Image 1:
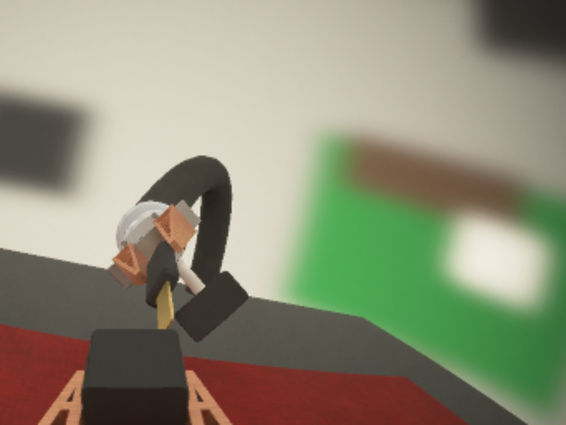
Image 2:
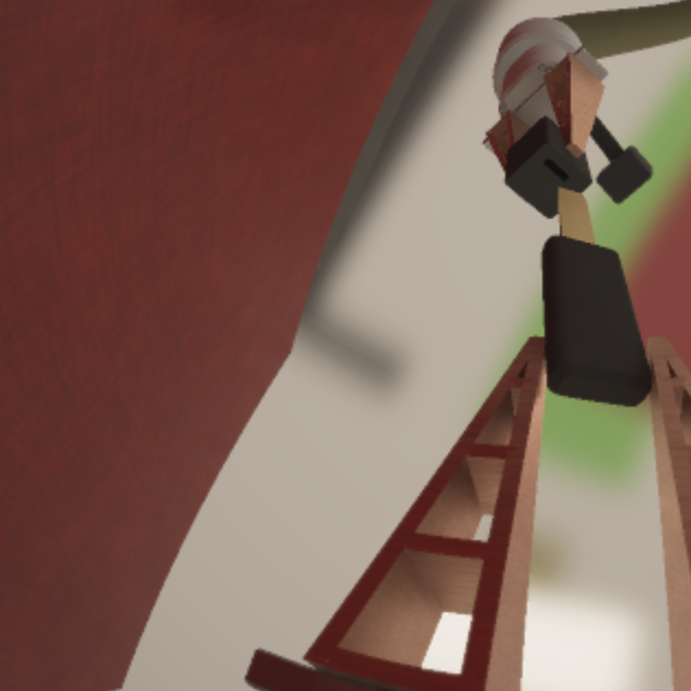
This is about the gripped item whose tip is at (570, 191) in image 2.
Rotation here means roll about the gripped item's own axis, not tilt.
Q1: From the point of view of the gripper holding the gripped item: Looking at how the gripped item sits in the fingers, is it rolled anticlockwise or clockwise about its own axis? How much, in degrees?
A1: 21° clockwise
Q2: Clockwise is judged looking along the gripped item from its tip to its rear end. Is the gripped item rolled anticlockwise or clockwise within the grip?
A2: Anticlockwise
